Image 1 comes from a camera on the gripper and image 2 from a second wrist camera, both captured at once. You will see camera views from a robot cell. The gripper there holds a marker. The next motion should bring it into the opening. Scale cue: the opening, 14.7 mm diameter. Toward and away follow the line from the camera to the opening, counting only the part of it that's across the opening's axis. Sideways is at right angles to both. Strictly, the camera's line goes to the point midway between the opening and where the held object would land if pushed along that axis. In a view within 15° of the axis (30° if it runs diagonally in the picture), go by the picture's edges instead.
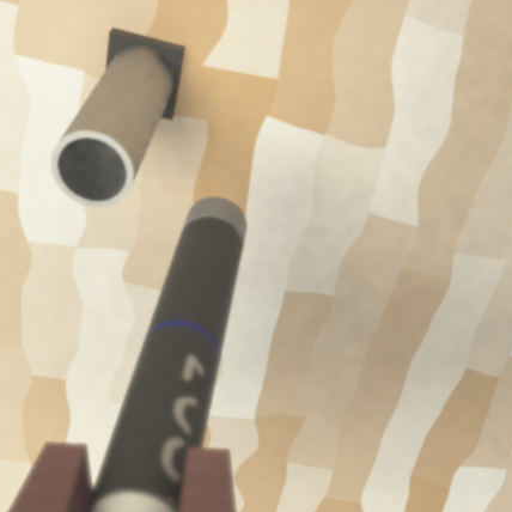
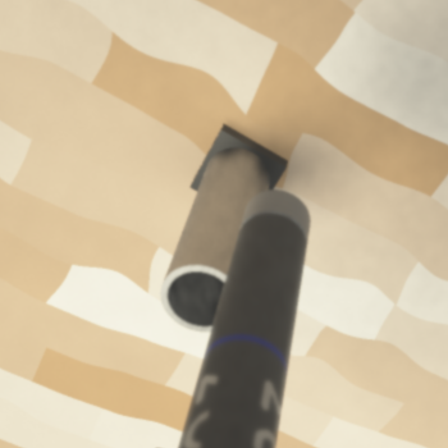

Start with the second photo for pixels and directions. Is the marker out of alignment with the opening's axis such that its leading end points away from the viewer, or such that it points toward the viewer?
toward

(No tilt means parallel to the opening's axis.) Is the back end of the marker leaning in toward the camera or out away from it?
away

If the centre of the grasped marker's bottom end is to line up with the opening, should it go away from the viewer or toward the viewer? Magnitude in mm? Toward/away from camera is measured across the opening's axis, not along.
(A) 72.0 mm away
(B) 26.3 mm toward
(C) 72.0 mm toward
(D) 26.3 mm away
D

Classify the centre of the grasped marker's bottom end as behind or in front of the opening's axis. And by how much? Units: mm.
in front, 26.3 mm
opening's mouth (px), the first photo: (92, 170)
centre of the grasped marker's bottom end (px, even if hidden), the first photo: (217, 222)
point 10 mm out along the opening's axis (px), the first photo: (81, 190)
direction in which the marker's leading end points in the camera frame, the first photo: [0.02, -0.59, 0.81]
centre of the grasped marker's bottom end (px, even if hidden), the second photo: (278, 217)
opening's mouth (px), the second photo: (200, 299)
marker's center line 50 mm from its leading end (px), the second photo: (243, 374)
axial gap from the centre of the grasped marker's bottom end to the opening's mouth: 2.2 mm
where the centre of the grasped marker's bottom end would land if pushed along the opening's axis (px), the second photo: (279, 212)
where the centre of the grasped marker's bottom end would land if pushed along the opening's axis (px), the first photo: (218, 217)
